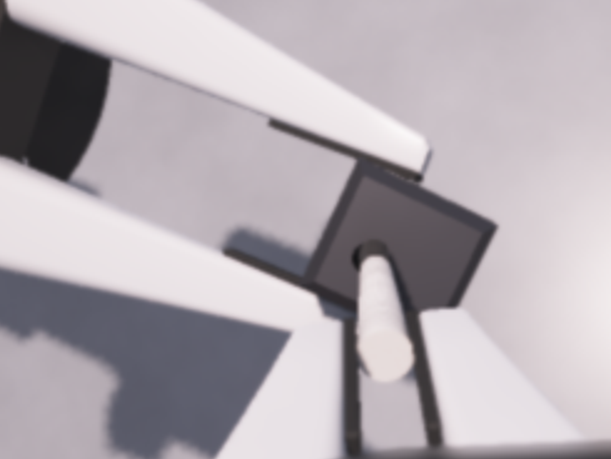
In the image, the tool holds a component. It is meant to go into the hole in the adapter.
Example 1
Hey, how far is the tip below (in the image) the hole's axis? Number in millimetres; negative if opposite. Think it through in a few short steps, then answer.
Tip at [374, 252], hole at [368, 258]
Gap along the axis ≈ 3.2 mm
Pushed straight in, it lands at [374, 251]
Its miss has a component of 7.6 px toward the top of the picture
Scale that way ≈ 5.41 px/mm
Offset = 7.6 / 5.41 = 1.4 mm
Answer: -1.4
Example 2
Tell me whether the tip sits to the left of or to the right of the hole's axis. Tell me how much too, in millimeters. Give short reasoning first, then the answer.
Tip at [374, 252], hole at [368, 258]
Gap along the axis ≈ 3.2 mm
Pushed straight in, it lands at [374, 251]
Its miss has a component of 6.4 px to the right
Scale that way ≈ 5.44 px/mm
Offset = 6.4 / 5.44 = 1.2 mm
Answer: Right, 1.2 mm
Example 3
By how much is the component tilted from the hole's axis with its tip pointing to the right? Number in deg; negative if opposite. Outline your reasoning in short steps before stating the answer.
Tip at [374, 252]
30 mm back along its center line: [380, 313]
If it were straight, that would be at [369, 275]
The difference has a component of 10.4 px to the right
At about 6.66 px/mm, that's 10.4 / 6.66 = 1.6 mm
Its tail end leans asin(1.6 / 30) = 3° that way, so its tip points to the left
Answer: -3
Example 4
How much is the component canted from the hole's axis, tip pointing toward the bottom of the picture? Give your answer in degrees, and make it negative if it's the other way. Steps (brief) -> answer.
Tip at [374, 252]
30 mm back along its center line: [380, 313]
If it were straight, that would be at [369, 275]
The difference has a component of 39.2 px toward the bottom of the picture
At about 6.58 px/mm, that's 39.2 / 6.58 = 6.0 mm
Its tail end leans asin(6.0 / 30) = 12° that way, so its tip points toward the top of the picture
Answer: -12
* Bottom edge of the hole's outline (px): [368, 274]
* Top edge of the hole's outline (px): [367, 242]
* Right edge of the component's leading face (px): [388, 252]
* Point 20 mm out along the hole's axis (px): [364, 273]
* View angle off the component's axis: 18°
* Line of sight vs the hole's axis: 7°
